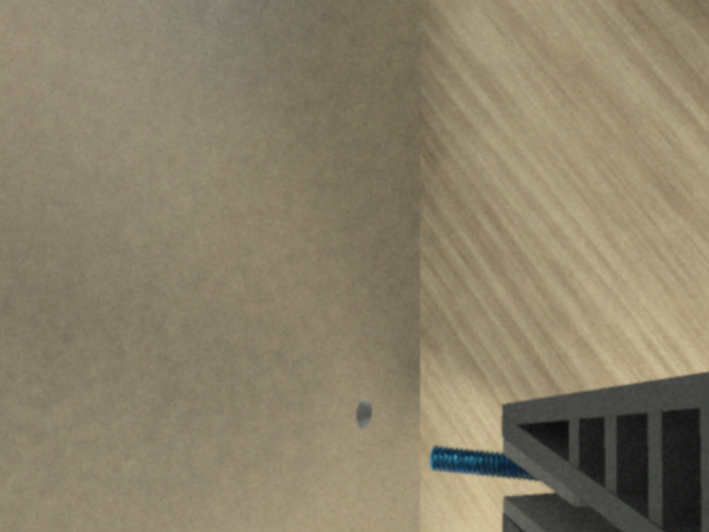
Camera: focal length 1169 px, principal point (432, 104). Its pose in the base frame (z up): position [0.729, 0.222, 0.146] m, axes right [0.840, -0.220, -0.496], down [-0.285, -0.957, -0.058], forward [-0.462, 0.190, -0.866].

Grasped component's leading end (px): (433, 458)
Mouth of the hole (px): (364, 413)
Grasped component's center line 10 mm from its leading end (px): (514, 466)
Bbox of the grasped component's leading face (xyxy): [429, 445, 437, 471]
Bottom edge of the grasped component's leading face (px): (432, 471)
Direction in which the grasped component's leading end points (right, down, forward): [-0.94, 0.01, 0.34]
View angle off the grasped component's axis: 71°
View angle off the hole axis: 58°
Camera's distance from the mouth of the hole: 15.0 cm
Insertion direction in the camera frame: [-0.87, 0.03, 0.50]
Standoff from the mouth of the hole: 10 mm
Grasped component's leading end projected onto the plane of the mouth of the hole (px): (361, 448)

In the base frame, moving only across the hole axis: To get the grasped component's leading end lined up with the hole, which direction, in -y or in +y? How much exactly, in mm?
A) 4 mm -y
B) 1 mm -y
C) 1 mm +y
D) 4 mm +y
D

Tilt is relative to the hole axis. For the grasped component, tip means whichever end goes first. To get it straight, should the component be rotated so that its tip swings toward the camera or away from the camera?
Away from the camera

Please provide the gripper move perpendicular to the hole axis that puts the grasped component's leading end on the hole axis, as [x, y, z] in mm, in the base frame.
[1.0, 4.0, -0.6]

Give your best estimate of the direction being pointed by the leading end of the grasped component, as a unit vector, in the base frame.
[-0.95, 0.26, 0.17]

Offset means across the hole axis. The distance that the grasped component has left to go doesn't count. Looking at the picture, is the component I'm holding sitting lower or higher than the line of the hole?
lower

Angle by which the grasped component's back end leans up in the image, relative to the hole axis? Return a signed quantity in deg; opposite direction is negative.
2

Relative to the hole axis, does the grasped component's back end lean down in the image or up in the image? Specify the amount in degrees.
Up, 2°
